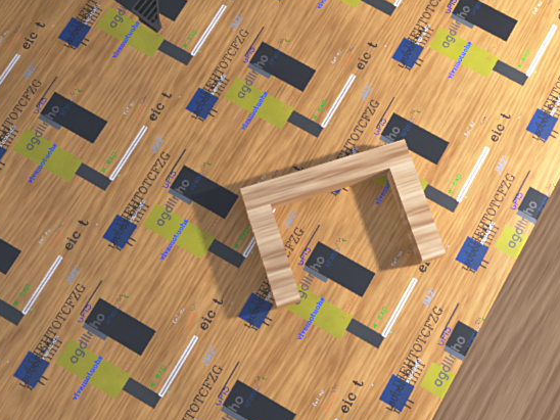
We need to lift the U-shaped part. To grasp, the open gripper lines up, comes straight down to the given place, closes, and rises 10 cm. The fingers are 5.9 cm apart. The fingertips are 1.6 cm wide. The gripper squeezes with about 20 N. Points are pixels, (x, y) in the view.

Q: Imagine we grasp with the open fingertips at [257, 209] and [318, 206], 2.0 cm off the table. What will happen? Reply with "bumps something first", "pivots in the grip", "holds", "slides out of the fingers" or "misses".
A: bumps something first
